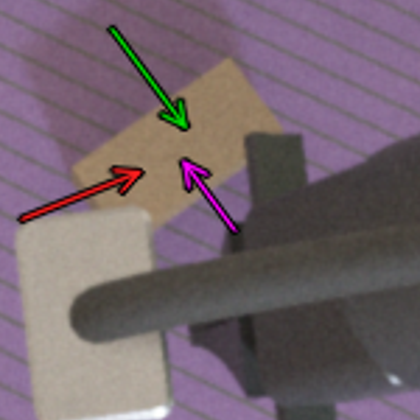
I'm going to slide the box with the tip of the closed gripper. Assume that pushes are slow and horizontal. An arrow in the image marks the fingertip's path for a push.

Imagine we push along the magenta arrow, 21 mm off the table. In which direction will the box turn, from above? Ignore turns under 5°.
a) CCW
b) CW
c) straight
c
